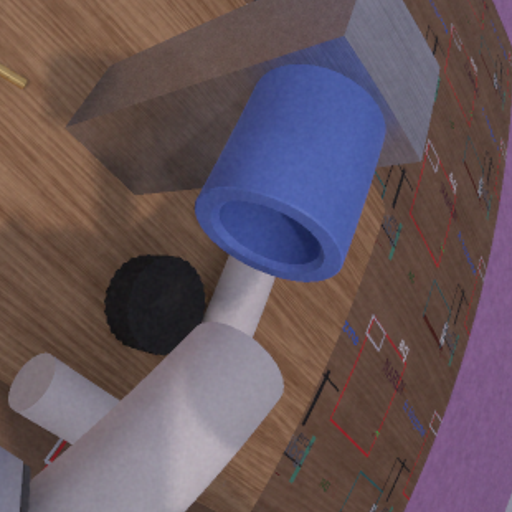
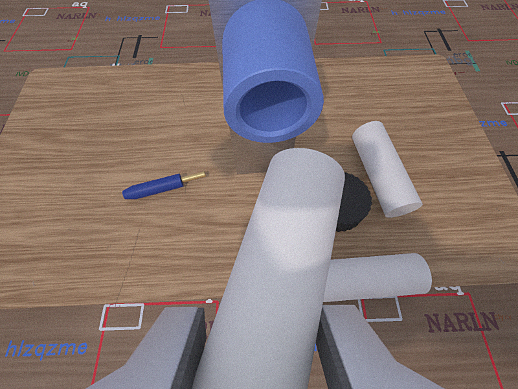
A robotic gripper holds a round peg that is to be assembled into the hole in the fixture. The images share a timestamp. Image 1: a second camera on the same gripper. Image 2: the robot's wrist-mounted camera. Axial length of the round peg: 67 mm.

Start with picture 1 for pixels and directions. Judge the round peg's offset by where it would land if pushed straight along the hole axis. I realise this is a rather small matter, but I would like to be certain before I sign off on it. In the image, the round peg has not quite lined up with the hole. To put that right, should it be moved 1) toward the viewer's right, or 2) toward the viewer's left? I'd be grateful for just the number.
2
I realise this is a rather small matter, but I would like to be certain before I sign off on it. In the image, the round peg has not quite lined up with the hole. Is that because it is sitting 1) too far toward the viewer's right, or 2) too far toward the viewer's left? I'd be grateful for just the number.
1
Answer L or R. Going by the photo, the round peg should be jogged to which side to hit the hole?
L
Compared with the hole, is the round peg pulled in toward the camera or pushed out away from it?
Pushed out
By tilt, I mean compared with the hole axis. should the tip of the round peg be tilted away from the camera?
no
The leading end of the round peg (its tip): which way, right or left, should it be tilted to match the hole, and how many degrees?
Left, 12°
